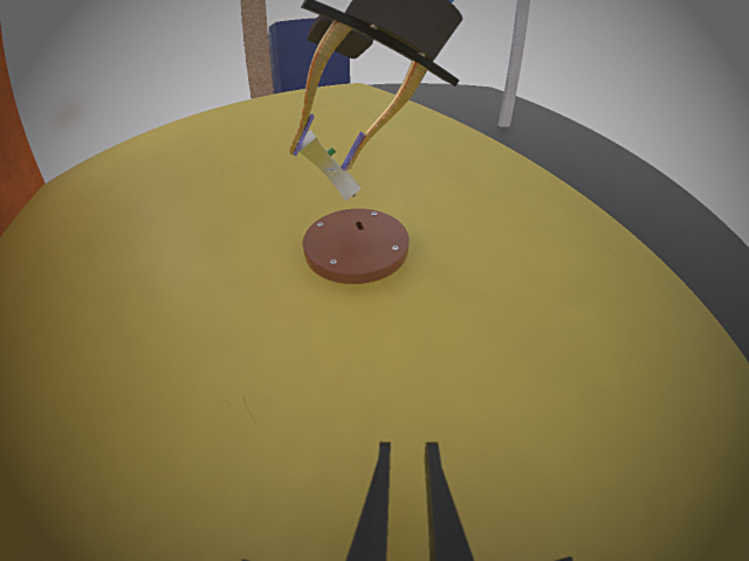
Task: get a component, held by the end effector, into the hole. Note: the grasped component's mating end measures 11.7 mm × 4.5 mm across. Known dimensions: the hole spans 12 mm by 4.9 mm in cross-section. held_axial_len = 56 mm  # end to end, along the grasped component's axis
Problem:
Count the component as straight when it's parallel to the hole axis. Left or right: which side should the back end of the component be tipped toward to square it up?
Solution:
Right
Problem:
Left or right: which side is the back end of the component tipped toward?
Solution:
Left
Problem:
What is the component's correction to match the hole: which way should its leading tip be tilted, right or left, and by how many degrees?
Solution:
Left, 35 degrees
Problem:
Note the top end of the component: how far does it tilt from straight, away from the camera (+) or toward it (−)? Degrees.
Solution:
-3°
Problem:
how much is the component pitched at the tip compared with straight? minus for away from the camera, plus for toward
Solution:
-3°
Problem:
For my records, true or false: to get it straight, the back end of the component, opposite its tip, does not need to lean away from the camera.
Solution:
False
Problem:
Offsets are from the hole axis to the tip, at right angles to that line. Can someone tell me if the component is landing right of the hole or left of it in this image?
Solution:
It's landing left of it.
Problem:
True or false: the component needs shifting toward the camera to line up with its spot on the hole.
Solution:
True
